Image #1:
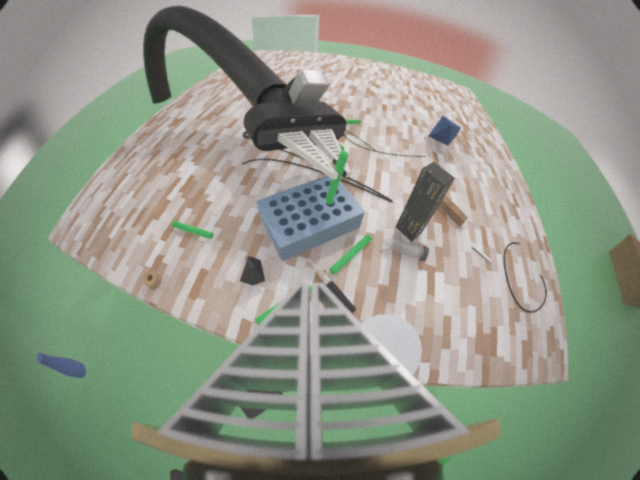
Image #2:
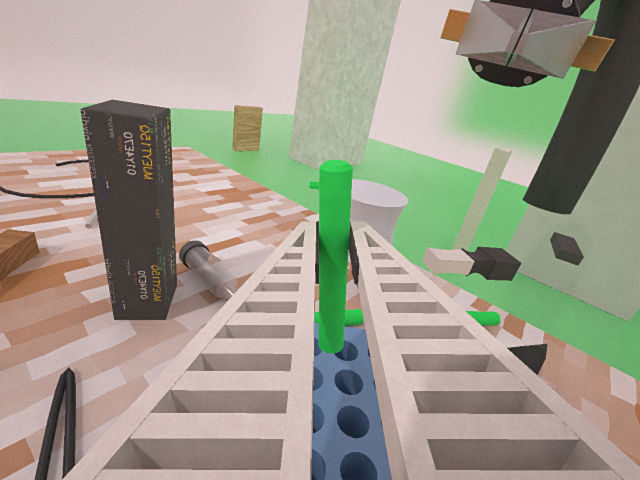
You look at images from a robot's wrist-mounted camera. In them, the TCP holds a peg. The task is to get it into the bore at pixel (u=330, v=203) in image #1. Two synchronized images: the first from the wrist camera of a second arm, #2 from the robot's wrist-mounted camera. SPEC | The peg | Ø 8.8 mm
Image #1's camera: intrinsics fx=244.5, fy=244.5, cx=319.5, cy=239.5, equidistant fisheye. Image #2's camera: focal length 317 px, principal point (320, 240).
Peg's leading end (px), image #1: (328, 202)
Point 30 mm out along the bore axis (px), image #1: (332, 184)
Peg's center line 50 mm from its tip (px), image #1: (340, 165)
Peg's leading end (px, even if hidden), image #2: (331, 346)
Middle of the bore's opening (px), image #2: (308, 377)
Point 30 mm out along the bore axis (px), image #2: (323, 312)
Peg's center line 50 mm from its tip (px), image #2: (334, 217)
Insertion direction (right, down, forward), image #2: [-0.17, 0.87, 0.46]
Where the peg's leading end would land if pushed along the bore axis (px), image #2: (325, 366)
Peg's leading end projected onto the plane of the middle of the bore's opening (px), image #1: (327, 208)
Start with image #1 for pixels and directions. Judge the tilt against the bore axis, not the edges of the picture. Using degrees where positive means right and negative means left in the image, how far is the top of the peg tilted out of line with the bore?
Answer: 8°
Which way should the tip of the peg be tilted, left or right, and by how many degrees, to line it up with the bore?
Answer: Right, 8 degrees
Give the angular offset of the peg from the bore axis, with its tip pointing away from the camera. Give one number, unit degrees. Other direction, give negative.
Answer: -5
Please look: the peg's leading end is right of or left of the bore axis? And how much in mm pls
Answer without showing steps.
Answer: Left, 2.0 mm
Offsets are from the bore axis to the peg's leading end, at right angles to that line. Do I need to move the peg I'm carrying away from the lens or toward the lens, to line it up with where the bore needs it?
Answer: I need to move it away from the lens.
